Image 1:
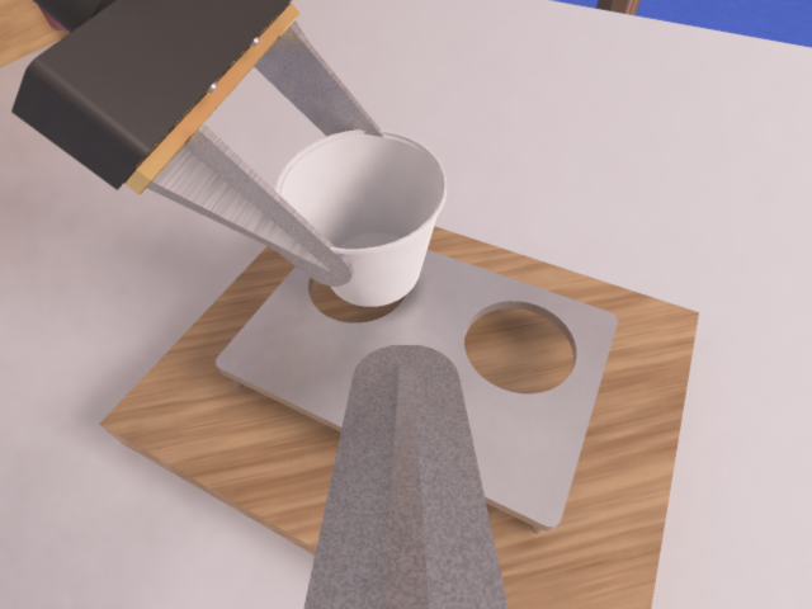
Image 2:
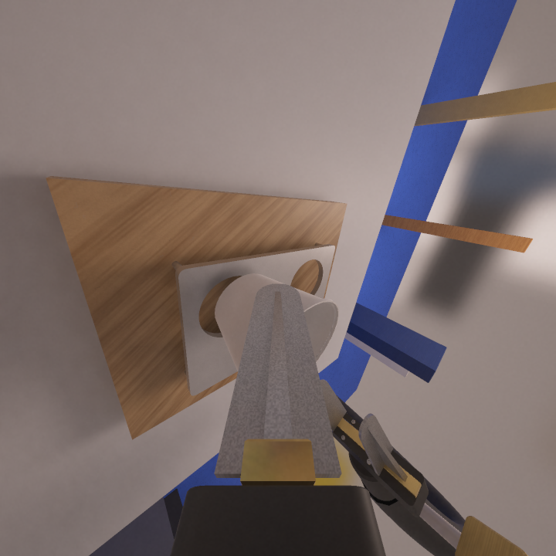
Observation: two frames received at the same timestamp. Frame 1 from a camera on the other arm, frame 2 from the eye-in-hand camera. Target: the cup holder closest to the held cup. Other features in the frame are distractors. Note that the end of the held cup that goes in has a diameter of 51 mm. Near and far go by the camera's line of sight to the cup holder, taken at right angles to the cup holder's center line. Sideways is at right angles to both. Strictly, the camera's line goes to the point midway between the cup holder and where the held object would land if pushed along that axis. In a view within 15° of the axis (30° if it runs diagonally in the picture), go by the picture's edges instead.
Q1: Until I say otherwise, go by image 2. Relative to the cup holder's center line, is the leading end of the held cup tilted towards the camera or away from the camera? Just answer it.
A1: towards

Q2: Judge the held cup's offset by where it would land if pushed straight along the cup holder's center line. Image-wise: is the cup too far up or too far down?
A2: Too far up

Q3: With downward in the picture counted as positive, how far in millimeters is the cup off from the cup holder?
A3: -9.2 mm
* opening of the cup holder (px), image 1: (358, 282)
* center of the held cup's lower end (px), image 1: (373, 267)
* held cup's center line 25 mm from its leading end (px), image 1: (368, 236)
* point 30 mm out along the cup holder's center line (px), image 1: (353, 243)
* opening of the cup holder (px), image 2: (232, 307)
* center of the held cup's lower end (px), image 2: (245, 302)
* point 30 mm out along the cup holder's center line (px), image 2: (254, 327)
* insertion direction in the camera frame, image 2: [-0.66, -0.37, 0.65]
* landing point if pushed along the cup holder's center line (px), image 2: (239, 297)
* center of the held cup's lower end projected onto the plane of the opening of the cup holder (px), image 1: (374, 277)

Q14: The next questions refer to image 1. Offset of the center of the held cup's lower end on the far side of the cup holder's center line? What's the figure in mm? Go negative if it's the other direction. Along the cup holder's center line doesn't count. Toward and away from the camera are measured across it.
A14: 2.5

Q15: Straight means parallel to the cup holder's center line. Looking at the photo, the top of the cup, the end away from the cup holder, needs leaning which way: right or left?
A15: right

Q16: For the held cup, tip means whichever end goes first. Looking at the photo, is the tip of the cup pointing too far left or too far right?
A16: It's pointing too far right.
